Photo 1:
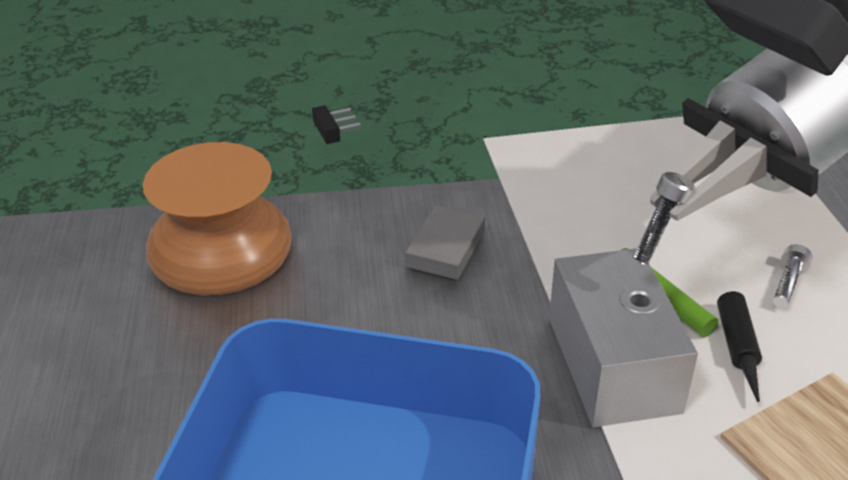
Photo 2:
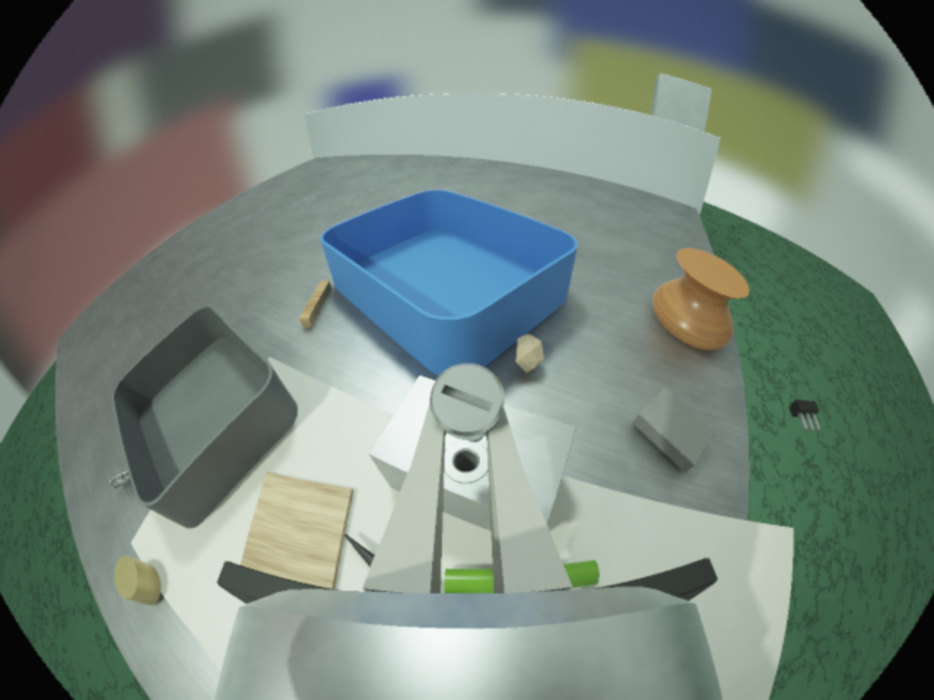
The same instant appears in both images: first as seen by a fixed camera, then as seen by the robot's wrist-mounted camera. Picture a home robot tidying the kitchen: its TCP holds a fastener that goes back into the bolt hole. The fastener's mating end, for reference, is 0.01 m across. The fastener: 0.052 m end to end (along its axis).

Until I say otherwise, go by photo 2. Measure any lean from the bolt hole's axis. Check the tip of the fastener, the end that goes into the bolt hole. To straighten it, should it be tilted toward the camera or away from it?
Toward the camera
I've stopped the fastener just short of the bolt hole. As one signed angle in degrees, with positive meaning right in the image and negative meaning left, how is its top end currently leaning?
-2°
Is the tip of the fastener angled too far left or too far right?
Too far right
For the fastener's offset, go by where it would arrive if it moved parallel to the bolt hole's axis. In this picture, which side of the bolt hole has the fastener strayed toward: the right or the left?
It has strayed toward the right.
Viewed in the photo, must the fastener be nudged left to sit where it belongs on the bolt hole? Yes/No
Yes
